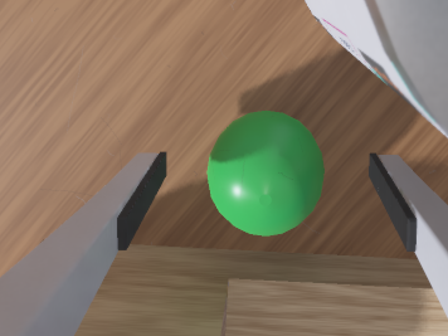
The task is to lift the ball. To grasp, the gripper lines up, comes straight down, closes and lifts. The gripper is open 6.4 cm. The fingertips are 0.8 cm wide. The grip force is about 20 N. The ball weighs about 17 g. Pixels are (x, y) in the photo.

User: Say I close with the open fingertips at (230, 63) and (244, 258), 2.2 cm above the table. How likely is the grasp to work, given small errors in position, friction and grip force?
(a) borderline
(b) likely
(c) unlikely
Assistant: a
